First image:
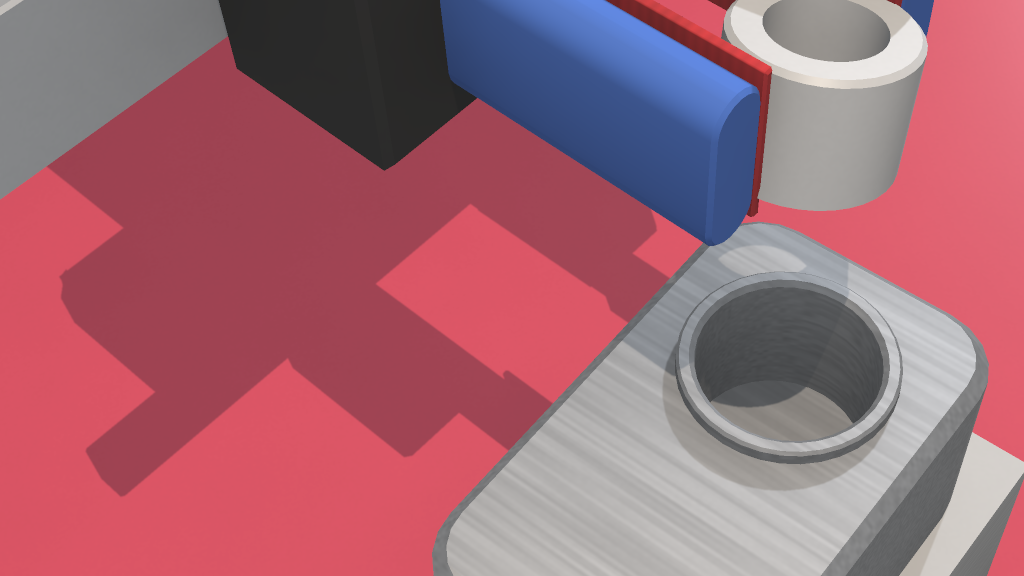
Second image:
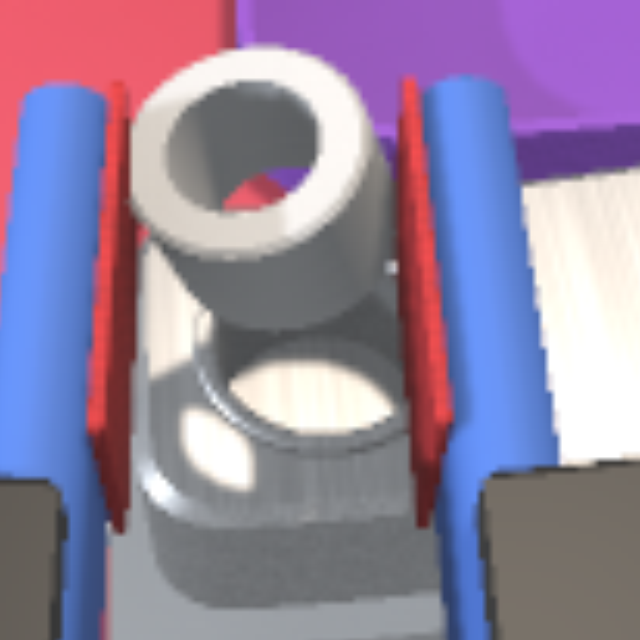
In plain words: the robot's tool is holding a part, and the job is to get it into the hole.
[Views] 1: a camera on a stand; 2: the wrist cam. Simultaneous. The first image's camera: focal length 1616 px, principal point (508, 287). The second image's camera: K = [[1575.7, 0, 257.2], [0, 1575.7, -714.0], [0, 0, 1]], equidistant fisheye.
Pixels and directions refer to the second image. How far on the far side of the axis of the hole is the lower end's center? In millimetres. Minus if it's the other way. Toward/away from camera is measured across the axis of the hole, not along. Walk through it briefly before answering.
The second image: lower end at (285, 228), hole at (324, 337)
The first image: lower end at (801, 152), hole at (788, 358)
Let g be the gap along the axis, d the offset away from the second image's camera, and s the offset to the right in the second image
s ≈ -4.1 mm
In the second image it looks 10.5 mm out along the axis: 0.47 g + 0.88 d + 0.02 s = 10.5
In the first image it looks 23.2 mm out along the axis: 0.58 g - 0.45 d - 0.68 s = 23.2
Solving: g = 31.5 mm, d = -4.8 mm
=> -4.8
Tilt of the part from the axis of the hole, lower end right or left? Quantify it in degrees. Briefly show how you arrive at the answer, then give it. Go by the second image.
Lower end at (285, 228)
10 mm back along its center line: (259, 179)
If it were straight, that would be at (285, 170)
The difference has a component of 25.5 px left
At about 11.48 px/mm, that's 25.5 / 11.48 = 2.2 mm
Its rear end leans asin(2.2 / 10) = 13° that way, so its lower end points right
=> right, 13°
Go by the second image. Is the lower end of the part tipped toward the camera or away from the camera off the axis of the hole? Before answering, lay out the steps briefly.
Lower end at (285, 228)
10 mm back along its center line: (259, 179)
If it were straight, that would be at (285, 170)
The difference has a component of 7.5 px toward the camera
At about 9.05 px/mm, that's 7.5 / 9.05 = 0.8 mm
Its rear end leans asin(0.8 / 10) = 5° that way, so its lower end points away from the camera
=> away
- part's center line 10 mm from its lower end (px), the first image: (816, 77)
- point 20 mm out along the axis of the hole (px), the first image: (802, 259)
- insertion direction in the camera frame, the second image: [0.01, 0.91, 0.41]
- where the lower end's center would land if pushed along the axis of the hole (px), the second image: (285, 374)
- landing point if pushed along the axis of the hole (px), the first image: (780, 318)
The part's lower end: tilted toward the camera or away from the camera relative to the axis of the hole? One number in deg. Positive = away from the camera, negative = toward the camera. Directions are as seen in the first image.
-13
